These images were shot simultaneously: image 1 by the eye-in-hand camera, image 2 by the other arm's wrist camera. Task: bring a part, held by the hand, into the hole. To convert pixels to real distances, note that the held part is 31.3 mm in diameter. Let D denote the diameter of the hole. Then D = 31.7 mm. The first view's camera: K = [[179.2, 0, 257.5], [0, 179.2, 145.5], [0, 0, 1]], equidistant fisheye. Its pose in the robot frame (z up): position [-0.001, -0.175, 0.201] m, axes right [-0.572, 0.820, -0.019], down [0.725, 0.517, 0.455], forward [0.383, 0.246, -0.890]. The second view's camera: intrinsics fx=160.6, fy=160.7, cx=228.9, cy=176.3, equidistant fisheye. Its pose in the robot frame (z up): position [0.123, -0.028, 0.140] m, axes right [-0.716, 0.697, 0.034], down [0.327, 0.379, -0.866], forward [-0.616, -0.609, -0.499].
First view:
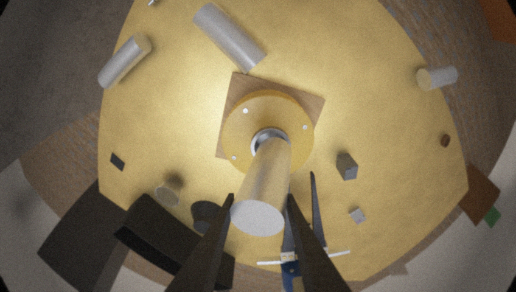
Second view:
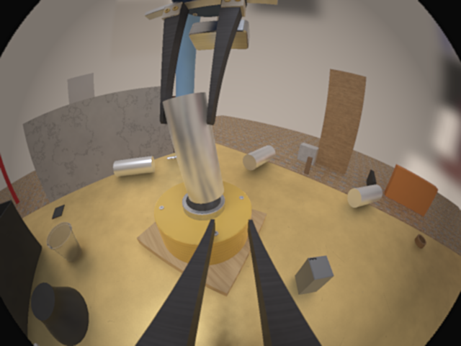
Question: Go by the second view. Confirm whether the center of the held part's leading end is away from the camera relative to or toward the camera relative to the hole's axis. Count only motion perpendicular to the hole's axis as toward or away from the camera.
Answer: Toward
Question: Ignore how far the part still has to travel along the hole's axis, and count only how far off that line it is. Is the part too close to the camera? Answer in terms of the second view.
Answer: Yes.
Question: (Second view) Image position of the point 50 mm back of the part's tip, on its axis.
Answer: (192, 135)
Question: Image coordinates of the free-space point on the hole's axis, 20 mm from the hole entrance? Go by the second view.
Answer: (202, 180)
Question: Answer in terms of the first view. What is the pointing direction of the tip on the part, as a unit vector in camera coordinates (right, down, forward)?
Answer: [0.21, -0.44, 0.88]
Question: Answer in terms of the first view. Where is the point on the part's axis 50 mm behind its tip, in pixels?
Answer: (265, 187)
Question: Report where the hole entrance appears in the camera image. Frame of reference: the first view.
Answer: (270, 147)
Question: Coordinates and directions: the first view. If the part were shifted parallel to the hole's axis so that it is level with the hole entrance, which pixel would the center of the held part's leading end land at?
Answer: (274, 148)
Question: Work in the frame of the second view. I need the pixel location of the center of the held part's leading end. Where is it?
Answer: (206, 192)
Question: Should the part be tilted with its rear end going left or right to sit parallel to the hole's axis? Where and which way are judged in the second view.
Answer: Right
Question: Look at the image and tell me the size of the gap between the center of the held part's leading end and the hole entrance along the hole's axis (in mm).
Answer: 8.7 mm
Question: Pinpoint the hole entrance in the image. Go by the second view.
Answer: (203, 199)
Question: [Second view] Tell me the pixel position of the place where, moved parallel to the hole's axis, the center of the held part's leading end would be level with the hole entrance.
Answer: (206, 200)
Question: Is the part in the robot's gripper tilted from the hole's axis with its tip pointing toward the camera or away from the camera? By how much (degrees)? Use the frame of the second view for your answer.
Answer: Toward, 4 deg
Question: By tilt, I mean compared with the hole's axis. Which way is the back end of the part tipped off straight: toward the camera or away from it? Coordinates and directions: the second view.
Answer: The back end is tipped away from the camera.
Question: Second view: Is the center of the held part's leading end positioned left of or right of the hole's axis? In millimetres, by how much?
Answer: Right, 2.9 mm
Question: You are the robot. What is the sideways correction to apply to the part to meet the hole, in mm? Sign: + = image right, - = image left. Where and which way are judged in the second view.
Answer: -2.9 mm
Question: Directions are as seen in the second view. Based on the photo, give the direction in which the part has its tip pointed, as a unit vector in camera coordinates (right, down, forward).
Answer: [0.15, 0.88, 0.45]
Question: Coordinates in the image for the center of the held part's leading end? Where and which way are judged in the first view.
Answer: (274, 152)
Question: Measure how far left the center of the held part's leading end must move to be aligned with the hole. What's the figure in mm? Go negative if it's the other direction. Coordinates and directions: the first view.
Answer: +3.2
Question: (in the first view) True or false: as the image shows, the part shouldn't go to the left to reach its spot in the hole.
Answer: False
